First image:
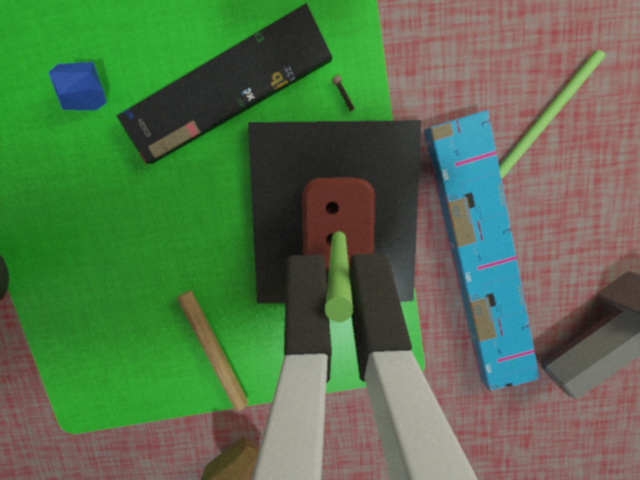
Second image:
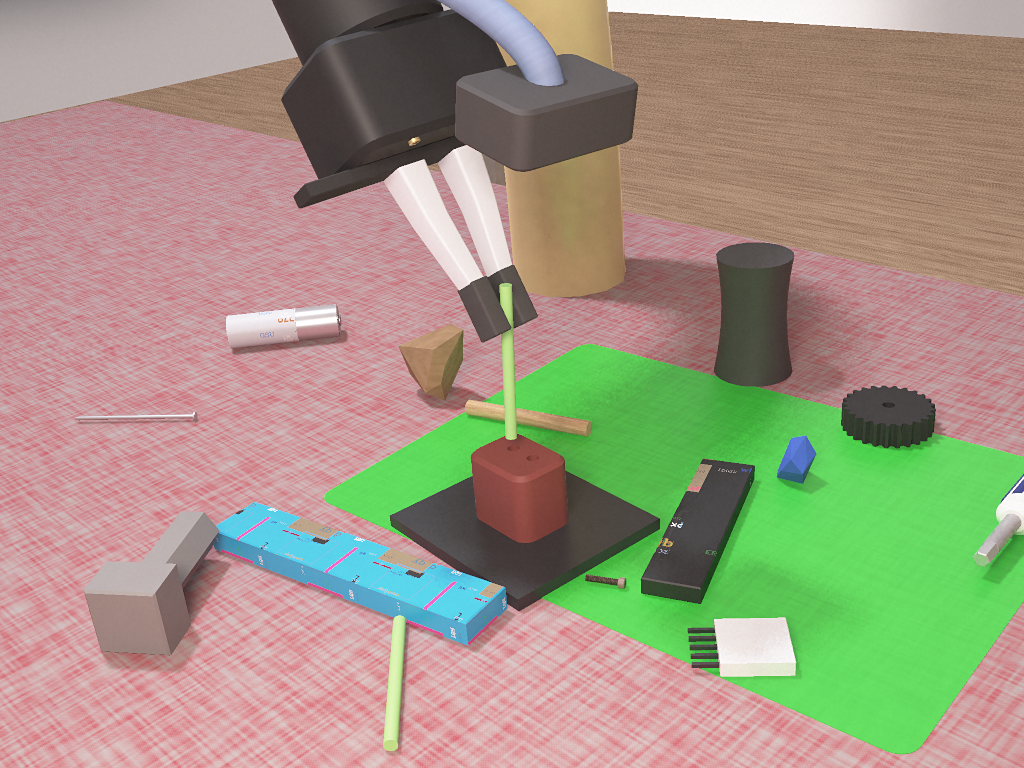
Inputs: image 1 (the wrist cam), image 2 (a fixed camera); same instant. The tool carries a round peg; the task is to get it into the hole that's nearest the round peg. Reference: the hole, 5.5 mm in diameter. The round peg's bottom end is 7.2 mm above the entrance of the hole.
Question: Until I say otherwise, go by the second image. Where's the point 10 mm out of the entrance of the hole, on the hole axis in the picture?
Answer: (511, 428)
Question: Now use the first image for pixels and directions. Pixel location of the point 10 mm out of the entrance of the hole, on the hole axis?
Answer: (333, 244)
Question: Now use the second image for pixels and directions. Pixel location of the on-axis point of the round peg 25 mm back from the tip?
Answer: (509, 385)
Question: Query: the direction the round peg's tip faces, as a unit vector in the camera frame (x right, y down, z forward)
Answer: [0.03, 0.92, 0.40]
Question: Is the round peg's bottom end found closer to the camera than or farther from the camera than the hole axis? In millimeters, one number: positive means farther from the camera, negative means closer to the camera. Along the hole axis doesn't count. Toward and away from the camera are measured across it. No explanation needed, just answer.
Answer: -3
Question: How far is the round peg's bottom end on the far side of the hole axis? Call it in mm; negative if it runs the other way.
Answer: -3
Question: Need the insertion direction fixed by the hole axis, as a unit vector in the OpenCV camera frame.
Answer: [0.07, 0.90, 0.43]
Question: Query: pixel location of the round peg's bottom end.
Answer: (511, 437)
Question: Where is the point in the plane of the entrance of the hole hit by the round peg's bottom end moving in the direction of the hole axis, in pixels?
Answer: (512, 451)
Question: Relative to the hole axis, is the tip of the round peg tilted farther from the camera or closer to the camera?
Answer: Closer
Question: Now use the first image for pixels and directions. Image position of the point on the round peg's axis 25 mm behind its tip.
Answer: (338, 253)
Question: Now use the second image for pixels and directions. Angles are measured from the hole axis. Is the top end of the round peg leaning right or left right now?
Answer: Right
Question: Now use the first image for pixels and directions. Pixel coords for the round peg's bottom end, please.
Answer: (338, 238)
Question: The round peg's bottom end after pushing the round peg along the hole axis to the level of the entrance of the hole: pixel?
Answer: (337, 234)
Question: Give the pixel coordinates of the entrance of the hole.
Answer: (332, 239)
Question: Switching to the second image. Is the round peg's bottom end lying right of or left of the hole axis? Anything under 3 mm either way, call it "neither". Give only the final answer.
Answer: neither
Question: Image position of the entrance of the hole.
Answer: (513, 448)
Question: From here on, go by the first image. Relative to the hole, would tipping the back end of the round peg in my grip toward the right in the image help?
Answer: Yes
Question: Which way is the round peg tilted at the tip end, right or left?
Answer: Right
